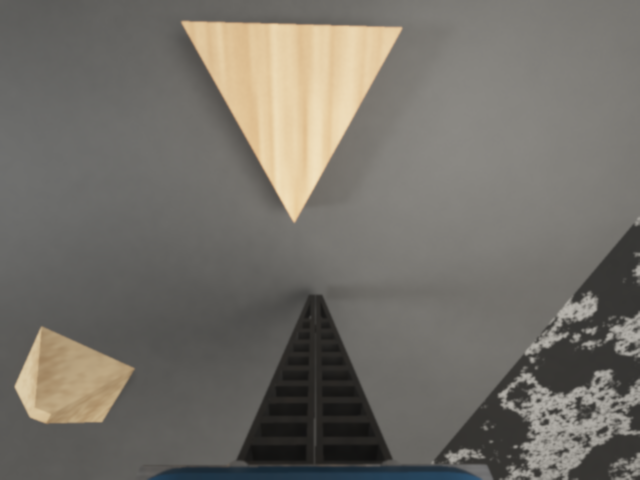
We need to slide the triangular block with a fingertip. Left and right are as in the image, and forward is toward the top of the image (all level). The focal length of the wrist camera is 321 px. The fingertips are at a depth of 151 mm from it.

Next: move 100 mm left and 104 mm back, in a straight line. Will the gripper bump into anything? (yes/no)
no

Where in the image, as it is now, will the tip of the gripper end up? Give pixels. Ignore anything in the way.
(148, 451)

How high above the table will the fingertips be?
7 mm

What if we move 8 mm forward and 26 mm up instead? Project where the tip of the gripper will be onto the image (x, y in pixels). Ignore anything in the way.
(315, 321)

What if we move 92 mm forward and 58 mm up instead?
(312, 61)
